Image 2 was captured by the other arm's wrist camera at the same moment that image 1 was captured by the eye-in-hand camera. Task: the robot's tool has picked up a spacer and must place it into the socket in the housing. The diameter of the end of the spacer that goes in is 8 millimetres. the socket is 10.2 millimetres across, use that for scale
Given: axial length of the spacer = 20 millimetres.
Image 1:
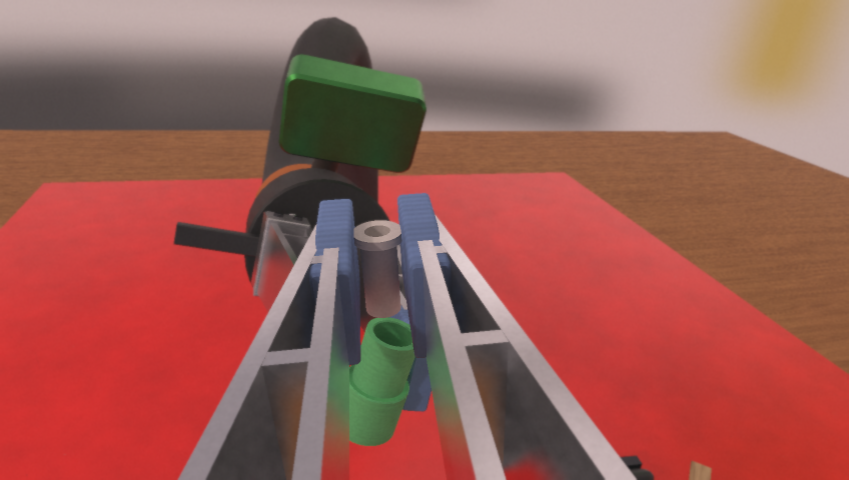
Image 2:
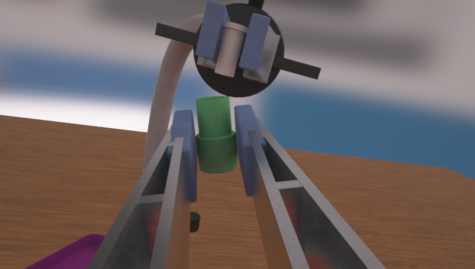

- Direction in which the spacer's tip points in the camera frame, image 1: [0.03, 0.88, 0.47]
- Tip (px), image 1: (383, 308)
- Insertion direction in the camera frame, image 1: [-0.29, 0.87, 0.39]
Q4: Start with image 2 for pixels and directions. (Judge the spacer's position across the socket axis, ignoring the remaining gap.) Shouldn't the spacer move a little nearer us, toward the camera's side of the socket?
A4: Yes
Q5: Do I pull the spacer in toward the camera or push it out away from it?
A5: Pull it in toward the camera, 3 mm.
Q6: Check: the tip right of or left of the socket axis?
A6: Right
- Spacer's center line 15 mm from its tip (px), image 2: (233, 37)
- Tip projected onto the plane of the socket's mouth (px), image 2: (225, 96)
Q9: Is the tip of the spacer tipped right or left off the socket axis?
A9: Left
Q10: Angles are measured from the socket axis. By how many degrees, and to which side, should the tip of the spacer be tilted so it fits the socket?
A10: 19.2° to the right
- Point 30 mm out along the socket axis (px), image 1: (429, 224)
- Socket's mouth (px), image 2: (212, 98)
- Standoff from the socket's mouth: 9 mm
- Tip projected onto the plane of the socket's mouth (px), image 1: (374, 338)
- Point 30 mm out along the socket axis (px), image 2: (205, 19)
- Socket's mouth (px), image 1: (393, 333)
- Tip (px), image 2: (223, 74)
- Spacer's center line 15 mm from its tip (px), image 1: (379, 250)
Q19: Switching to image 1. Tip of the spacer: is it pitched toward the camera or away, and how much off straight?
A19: Away, 5.9°
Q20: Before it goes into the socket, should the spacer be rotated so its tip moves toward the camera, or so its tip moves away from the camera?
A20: It should be rotated so its tip moves toward the camera.
